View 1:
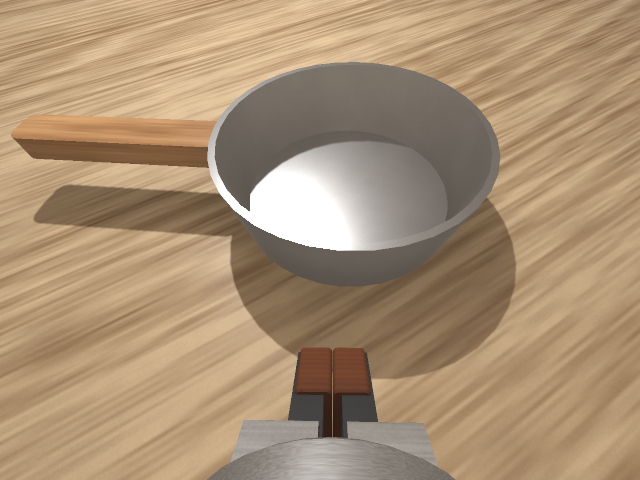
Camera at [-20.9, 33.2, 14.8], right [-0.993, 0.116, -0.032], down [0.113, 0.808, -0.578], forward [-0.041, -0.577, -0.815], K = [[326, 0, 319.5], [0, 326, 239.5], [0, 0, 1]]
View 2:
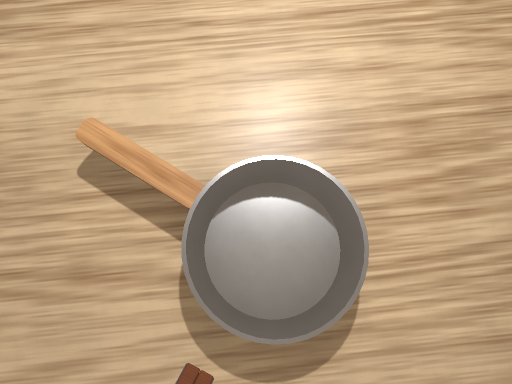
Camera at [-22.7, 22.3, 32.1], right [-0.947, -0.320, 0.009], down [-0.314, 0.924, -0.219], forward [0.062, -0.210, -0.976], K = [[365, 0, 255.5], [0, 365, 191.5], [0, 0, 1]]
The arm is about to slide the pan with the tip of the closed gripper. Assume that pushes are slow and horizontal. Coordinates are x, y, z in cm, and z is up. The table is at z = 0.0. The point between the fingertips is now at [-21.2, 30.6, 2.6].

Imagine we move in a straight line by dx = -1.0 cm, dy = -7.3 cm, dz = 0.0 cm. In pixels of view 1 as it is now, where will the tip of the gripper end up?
[331, 217]

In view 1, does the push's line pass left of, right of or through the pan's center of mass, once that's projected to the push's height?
Through it

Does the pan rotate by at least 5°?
No.

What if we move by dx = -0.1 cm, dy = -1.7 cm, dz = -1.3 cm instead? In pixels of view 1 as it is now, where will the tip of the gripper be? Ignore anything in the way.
[329, 341]

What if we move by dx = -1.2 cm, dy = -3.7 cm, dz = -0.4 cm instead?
[348, 286]
